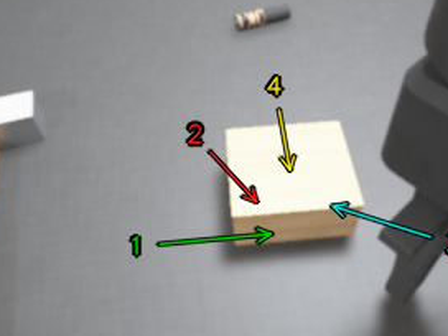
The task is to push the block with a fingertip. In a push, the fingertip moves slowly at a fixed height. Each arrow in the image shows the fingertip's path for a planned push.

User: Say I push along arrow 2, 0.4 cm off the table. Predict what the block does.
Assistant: It slides, and turns counterclockwise by about 20° (seen from above).
